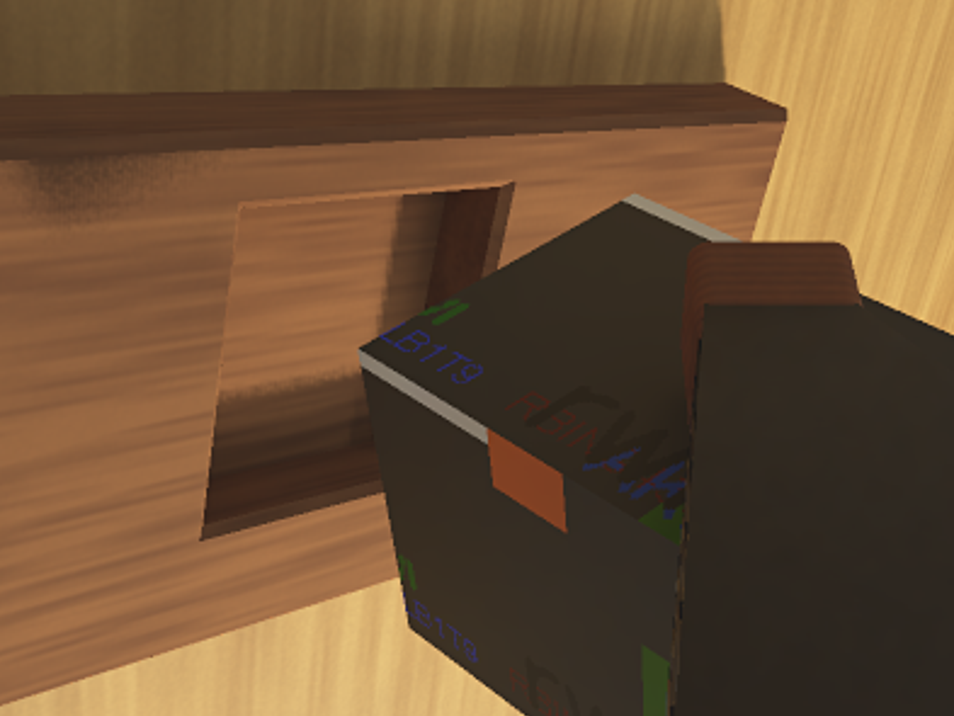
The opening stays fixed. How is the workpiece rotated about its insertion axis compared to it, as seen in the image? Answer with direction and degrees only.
counterclockwise 20 degrees
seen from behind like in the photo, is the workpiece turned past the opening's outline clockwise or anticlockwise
anticlockwise
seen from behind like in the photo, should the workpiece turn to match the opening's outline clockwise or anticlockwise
clockwise
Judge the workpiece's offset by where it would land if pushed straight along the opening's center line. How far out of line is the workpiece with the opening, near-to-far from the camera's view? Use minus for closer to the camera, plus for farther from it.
-4.8 mm
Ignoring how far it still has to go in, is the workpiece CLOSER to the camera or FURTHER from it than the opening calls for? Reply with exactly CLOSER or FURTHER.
CLOSER
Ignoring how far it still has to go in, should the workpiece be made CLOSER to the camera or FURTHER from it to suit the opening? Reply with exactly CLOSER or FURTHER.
FURTHER
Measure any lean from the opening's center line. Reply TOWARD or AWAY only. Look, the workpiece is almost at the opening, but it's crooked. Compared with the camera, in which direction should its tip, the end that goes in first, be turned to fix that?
TOWARD
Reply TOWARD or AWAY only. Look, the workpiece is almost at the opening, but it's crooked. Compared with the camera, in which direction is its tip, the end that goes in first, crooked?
AWAY
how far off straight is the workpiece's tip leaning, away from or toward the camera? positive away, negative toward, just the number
+3°
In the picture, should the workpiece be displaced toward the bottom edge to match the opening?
Yes
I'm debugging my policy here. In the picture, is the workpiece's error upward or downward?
Upward
